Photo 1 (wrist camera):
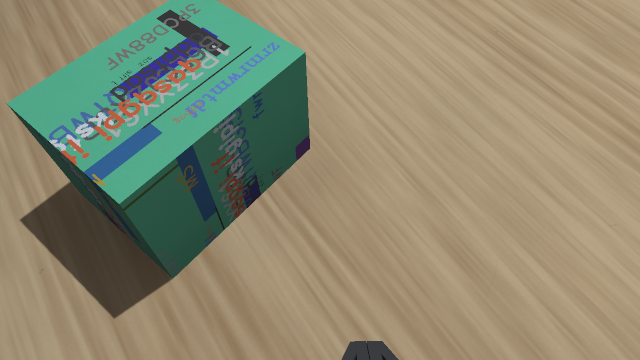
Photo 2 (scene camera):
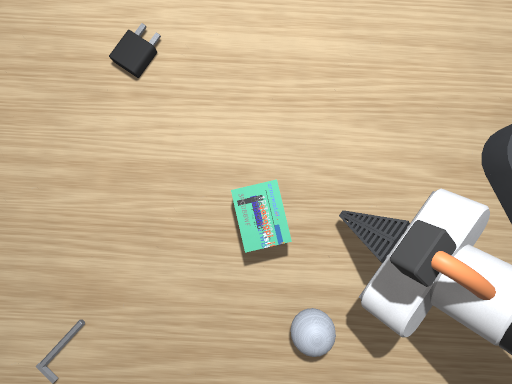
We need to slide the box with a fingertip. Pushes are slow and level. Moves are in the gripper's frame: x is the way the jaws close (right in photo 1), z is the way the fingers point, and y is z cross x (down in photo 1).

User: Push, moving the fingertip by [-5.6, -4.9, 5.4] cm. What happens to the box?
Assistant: It slides along with almost no turn.
